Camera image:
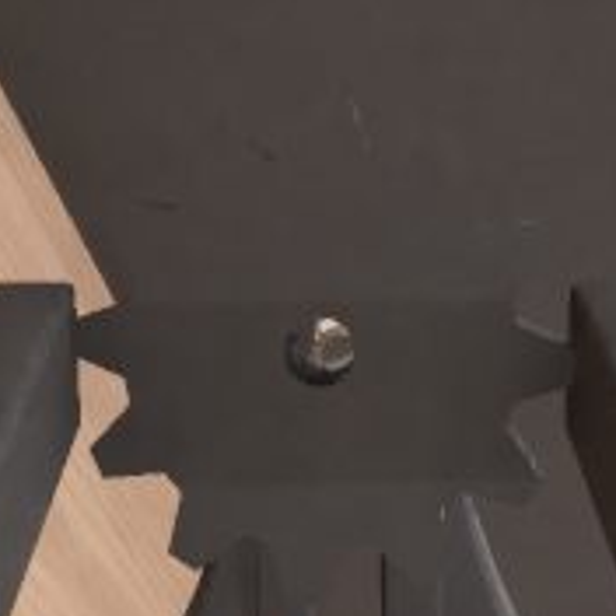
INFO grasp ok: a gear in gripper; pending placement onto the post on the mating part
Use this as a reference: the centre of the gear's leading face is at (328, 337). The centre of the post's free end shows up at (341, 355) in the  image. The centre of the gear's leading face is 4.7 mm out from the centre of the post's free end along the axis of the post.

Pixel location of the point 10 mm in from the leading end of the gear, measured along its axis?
(322, 347)
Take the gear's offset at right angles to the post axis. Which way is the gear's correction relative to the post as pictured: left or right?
Right
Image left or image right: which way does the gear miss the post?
Image left
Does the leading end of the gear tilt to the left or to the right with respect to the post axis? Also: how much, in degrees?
Right, 2°
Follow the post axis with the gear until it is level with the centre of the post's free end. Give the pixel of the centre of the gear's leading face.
(329, 334)
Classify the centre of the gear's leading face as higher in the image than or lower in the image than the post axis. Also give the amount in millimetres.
Higher, 2 mm
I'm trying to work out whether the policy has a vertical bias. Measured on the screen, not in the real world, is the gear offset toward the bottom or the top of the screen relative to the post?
Top
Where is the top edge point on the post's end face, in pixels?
(341, 335)
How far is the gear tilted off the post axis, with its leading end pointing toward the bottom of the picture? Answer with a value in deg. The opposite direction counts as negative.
-1
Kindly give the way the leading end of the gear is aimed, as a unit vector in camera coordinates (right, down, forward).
[0.07, 0.00, 1.00]
